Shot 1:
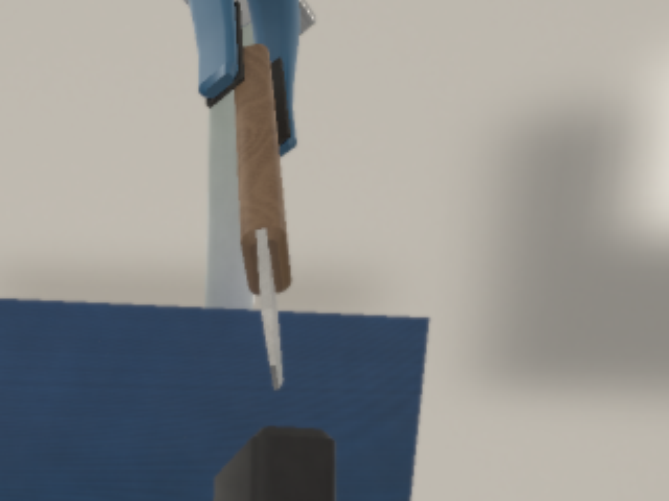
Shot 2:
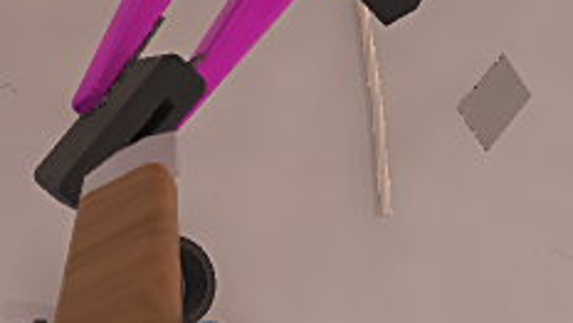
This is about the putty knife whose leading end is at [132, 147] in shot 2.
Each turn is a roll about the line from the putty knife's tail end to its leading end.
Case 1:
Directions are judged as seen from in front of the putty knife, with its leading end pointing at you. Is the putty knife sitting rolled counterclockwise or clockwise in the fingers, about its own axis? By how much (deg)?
clockwise, 28°

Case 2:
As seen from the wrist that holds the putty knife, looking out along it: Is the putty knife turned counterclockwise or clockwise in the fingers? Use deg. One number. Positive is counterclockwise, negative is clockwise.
28

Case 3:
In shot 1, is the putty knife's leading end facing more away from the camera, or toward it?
toward
